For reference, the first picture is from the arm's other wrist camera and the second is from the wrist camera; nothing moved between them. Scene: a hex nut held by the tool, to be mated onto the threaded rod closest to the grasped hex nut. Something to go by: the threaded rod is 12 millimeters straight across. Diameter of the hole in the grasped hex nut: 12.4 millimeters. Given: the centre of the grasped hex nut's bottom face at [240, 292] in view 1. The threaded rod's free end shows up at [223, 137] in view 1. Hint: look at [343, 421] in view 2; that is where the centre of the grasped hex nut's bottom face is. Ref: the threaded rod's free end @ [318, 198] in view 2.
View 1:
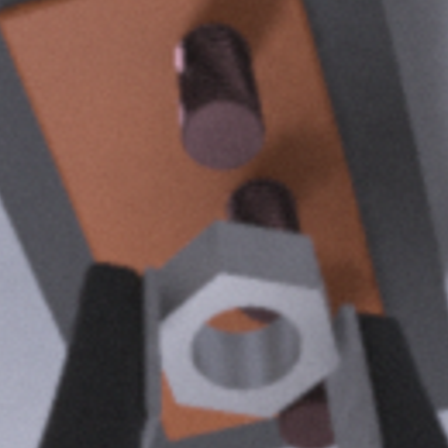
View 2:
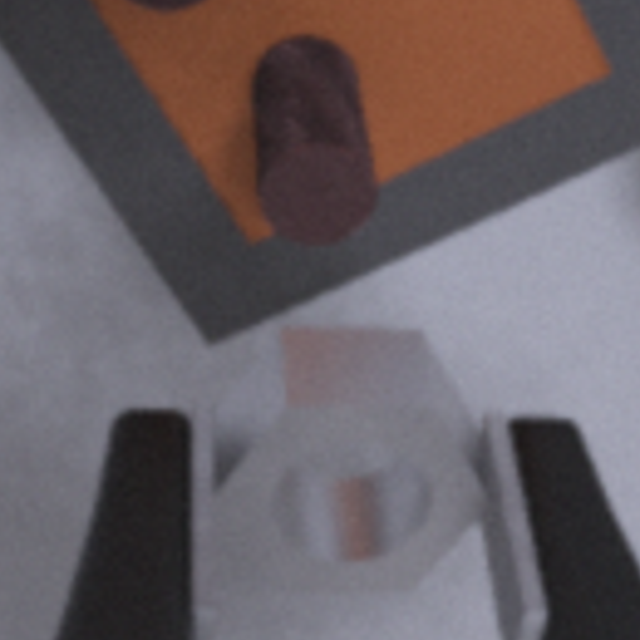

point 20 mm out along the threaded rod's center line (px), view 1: [232, 220]
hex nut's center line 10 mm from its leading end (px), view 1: [246, 348]
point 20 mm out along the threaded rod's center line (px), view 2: [332, 318]
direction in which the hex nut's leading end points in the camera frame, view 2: [0.05, -0.53, 0.85]
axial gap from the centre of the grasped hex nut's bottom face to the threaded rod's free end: 35 mm
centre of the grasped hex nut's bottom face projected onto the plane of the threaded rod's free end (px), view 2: [318, 199]
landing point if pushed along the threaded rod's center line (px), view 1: [223, 136]
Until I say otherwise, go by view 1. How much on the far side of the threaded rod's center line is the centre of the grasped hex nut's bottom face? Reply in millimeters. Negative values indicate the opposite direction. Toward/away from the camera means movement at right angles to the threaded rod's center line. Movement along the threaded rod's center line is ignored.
0
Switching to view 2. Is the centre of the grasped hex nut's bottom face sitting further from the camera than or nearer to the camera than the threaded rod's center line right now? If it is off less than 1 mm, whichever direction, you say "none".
none
